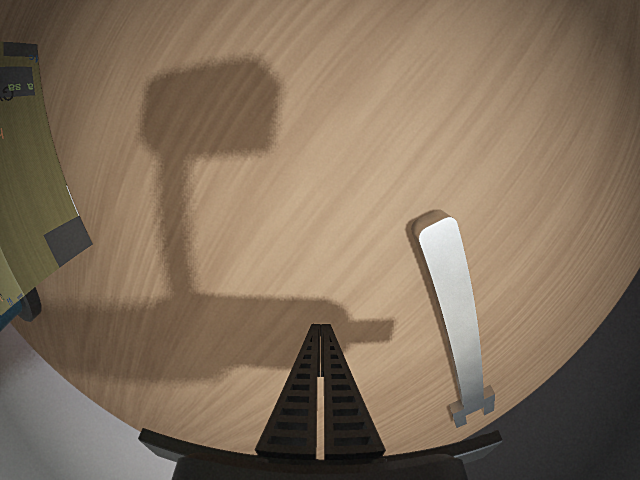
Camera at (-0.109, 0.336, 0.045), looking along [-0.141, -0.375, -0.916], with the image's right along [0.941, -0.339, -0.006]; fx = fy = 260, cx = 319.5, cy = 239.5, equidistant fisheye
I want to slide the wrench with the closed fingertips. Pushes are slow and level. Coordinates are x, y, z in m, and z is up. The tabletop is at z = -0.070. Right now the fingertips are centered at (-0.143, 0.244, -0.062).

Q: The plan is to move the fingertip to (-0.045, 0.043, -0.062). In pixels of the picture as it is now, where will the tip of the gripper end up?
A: (470, 418)

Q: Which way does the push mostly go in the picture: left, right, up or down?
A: right

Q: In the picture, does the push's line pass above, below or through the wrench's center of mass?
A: Below it

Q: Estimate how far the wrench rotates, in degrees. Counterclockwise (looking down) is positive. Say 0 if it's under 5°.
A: 11
